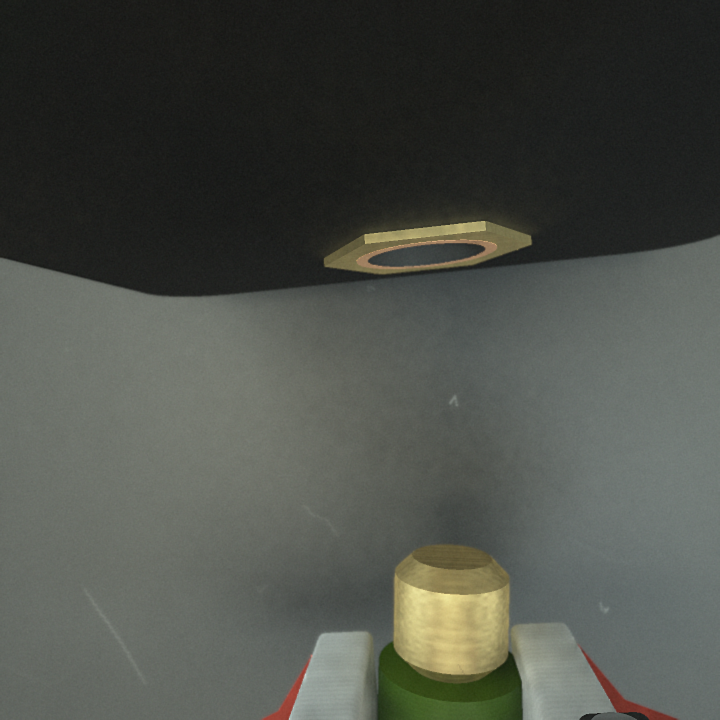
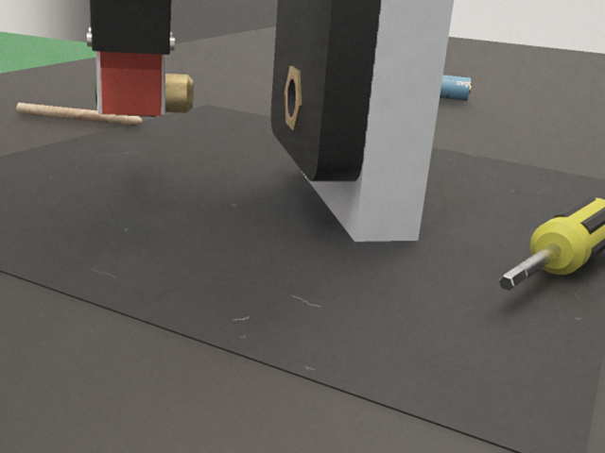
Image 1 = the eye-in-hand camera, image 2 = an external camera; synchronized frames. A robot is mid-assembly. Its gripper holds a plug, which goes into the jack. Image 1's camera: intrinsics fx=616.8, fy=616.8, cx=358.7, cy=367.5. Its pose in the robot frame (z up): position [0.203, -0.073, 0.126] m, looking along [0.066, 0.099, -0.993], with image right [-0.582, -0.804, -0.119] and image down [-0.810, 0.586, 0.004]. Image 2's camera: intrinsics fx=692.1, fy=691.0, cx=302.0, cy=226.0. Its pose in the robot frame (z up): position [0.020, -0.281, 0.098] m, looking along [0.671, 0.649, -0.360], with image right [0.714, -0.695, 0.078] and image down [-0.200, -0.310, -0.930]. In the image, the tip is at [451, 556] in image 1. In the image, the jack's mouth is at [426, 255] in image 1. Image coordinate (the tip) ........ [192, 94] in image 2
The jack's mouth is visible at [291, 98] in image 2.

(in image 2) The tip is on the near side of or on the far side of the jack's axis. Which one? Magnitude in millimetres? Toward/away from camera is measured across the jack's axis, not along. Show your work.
Image 2: tip at [192, 94], jack at [291, 98]
Image 1: tip at [451, 556], jack at [426, 255]
Let g be the gap along the axis, d the offset away from image 2's camera, and s the offset downward in image 2
s ≈ -0.2 mm
In image 2 it looks 38.5 mm out along the axis: 0.97 g + 0.22 d = 38.5
In image 1 it looks 0.0 mm across the axis (right is positive): -0.98 d + 0.19 s = 0.0
Solving: g = 39.7 mm, d = 0.0 mm
So: 0.0 mm
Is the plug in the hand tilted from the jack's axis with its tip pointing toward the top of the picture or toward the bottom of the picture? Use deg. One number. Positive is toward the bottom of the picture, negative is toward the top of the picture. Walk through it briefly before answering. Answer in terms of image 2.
Tip at [192, 94]
10 mm back along its center line: [166, 93]
If it were straight, that would be at [166, 93]
The difference has a component of 0.3 px toward the top of the picture
At about 2.62 px/mm, that's 0.3 / 2.62 = 0.1 mm
Its tail end leans asin(0.1 / 10) = 1° that way, so its tip points toward the bottom of the picture
So: 1
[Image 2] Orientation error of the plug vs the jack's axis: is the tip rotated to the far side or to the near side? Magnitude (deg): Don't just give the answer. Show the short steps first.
If it were straight, the plug would be seen about 85° from end-on
It's seen about 91° from end-on
Its tail end leans 91 - 85 = 6° to the far side, so its tip points to the near side
So: 6° to the near side
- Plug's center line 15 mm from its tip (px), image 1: [449, 670]
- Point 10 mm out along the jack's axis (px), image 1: [432, 331]
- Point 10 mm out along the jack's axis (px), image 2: [267, 97]
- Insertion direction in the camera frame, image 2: [0.97, -0.01, 0.24]
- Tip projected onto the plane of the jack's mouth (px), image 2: [291, 97]
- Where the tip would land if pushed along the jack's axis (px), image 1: [425, 255]
